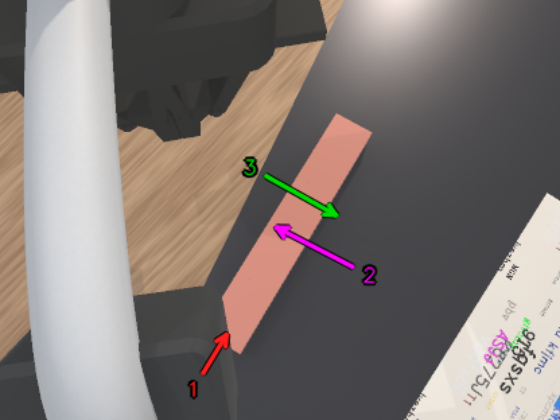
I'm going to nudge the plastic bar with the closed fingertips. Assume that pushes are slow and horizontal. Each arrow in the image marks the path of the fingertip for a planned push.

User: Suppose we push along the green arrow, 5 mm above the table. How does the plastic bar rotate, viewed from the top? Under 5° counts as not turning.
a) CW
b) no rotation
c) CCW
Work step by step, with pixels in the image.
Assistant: The push goes from (266, 176) to (335, 215).
In the image, it goes mostly right.
The center of mass is at (290, 229).
The push's line passes above the center of mass.
Pushing right, above the center of mass, turns it clockwise.
Answer: a
